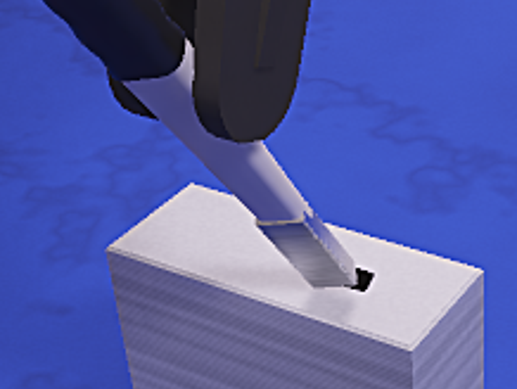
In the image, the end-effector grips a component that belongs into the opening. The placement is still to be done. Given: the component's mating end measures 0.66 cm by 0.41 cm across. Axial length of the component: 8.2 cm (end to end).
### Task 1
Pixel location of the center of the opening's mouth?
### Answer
[350, 276]

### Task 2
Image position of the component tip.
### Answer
[336, 273]

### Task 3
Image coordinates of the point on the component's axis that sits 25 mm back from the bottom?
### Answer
[264, 189]

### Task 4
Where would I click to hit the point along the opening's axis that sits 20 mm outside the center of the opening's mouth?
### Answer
[341, 150]

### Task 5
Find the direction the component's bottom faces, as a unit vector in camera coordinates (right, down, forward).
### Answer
[0.29, 0.39, 0.87]

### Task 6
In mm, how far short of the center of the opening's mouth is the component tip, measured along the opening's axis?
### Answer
2 mm

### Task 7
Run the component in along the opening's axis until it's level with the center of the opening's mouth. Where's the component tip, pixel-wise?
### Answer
[336, 285]

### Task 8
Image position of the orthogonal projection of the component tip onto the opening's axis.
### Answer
[349, 265]

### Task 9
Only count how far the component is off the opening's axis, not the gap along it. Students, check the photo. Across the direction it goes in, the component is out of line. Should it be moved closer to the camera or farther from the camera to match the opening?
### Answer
Farther

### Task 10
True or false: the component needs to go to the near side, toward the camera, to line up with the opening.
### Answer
False

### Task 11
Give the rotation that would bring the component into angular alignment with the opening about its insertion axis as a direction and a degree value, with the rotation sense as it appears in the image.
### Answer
clockwise 21 deg

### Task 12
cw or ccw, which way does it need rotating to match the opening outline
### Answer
cw

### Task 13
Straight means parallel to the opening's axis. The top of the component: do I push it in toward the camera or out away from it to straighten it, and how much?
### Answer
Out away from the camera, 28 degrees

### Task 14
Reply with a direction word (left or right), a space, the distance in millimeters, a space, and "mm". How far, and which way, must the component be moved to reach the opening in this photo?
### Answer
right 2 mm

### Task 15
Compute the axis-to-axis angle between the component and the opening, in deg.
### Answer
33
